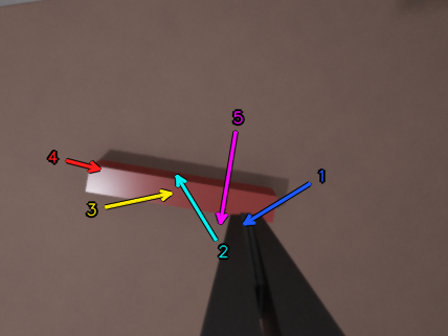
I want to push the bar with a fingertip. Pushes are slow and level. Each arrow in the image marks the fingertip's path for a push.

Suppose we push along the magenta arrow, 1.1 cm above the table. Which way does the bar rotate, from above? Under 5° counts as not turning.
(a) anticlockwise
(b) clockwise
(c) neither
b
